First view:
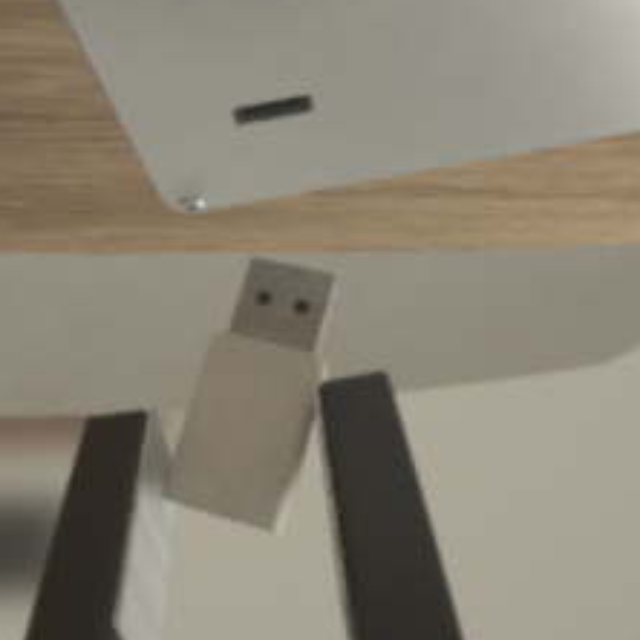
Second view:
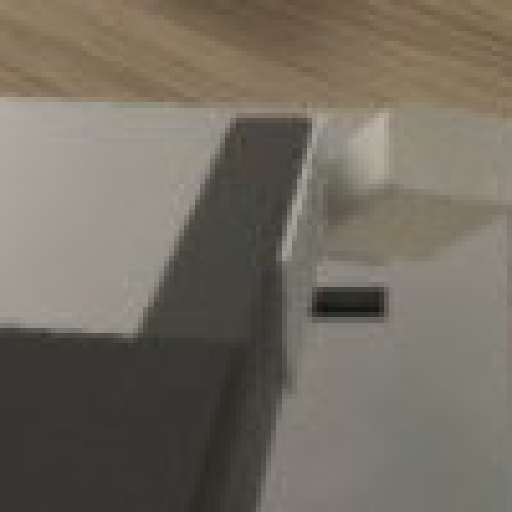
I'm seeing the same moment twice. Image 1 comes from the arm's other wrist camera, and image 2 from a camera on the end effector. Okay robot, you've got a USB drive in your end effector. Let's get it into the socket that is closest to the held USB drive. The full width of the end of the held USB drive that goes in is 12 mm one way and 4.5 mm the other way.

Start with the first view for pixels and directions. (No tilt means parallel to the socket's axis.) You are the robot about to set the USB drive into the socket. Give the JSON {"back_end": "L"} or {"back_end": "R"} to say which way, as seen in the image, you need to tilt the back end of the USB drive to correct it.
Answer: {"back_end": "R"}
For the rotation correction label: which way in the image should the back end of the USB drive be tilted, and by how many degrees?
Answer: Right, 24°
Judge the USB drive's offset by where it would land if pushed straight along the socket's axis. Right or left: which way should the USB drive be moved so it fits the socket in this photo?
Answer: right
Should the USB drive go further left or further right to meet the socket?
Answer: right
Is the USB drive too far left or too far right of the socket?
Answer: left
